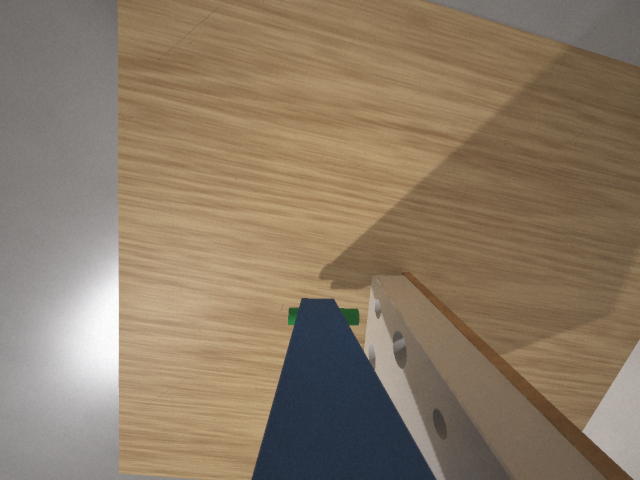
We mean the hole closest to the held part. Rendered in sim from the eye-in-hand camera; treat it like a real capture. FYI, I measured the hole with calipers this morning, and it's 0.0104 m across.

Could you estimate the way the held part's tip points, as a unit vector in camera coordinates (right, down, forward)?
[1.00, 0.03, 0.06]

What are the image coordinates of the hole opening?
(377, 308)

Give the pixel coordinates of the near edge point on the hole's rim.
(380, 308)

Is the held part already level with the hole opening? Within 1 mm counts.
No

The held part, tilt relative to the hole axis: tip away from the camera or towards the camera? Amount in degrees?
0 degrees

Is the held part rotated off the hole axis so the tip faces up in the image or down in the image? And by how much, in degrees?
0 degrees

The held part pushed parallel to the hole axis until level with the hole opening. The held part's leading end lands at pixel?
(380, 317)

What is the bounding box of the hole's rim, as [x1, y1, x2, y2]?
[374, 299, 380, 318]

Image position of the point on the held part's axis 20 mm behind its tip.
(319, 316)

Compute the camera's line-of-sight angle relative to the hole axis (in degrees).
73

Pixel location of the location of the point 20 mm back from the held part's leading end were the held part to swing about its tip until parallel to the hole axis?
(319, 316)

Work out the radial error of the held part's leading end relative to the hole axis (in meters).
0.0056
